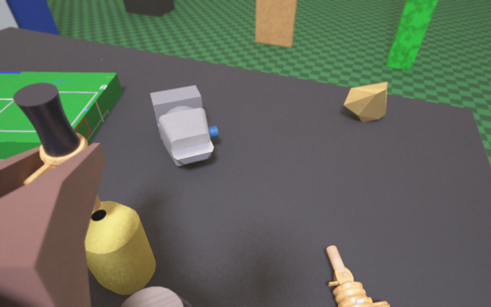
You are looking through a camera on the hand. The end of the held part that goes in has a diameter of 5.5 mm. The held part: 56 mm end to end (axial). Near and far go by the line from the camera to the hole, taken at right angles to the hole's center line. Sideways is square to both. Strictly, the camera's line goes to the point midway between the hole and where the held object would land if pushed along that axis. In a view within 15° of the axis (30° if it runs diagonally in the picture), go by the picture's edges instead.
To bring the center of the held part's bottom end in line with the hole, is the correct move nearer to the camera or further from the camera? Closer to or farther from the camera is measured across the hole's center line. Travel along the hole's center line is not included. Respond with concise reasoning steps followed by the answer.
Tip at [94, 205], hole at [98, 215]
Gap along the axis ≈ 11.7 mm
Pushed straight in, it lands at [102, 222]
Its miss has a component of 8.4 px nearer to the camera
Scale that way ≈ 1.65 px/mm
Offset = 8.4 / 1.65 = 5.1 mm
=> further
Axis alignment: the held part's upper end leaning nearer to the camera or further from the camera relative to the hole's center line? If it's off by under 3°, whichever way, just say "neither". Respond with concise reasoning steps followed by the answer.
If it were straight, the held part would be seen about 45° from end-on
It's seen about 38° from end-on
Its upper end leans 45 - 38 = 7° nearer to the camera, so its tip points further from the camera
=> nearer
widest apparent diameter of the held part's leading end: 15 px
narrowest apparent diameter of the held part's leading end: 10 px
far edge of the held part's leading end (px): [91, 201]
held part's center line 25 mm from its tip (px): [73, 166]
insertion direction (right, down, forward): [0.00, 0.76, 0.65]
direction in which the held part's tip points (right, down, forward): [-0.08, 0.69, 0.72]
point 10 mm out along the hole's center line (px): [91, 200]
